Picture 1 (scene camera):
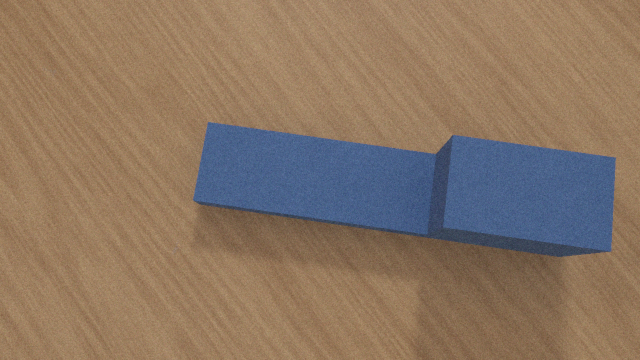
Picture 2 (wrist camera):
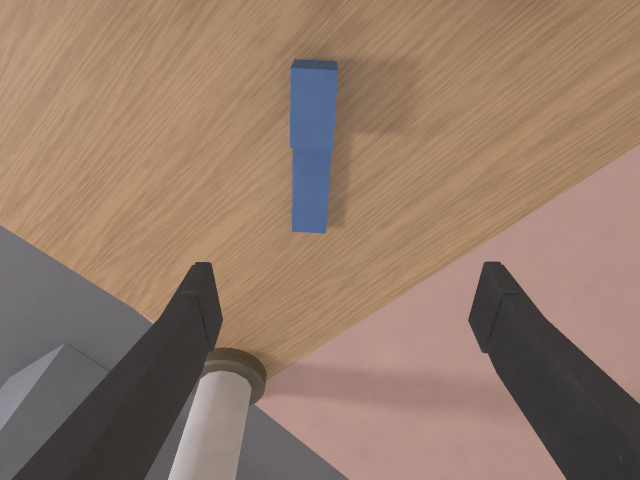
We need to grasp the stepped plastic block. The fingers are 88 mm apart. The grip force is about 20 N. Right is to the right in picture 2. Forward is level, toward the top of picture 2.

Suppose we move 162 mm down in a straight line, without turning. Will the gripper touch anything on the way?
No
